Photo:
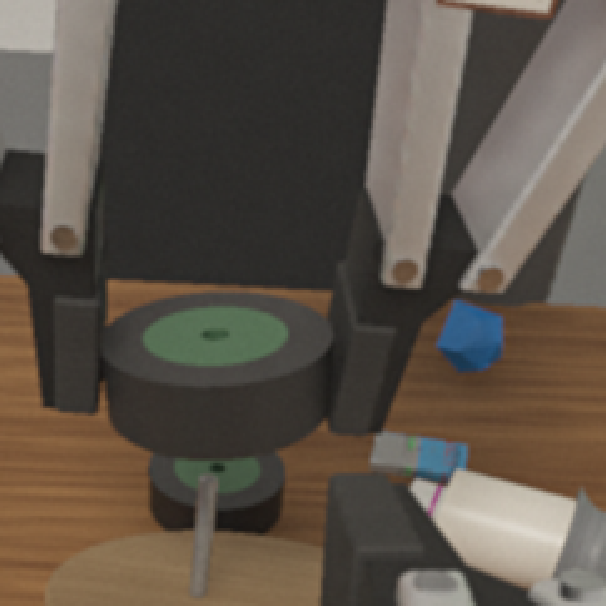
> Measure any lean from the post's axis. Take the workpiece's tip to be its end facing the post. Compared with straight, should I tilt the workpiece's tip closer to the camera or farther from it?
Closer to the camera.

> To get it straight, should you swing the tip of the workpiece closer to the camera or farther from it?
closer

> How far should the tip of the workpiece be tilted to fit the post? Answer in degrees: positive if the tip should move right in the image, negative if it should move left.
-7°

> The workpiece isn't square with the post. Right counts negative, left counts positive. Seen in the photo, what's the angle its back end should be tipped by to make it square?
-7°

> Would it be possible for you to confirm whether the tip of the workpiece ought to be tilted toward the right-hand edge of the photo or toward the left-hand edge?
It ought to be tilted toward the left-hand edge.

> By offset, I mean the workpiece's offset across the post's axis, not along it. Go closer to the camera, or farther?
Farther.

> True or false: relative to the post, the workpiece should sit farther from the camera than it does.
True
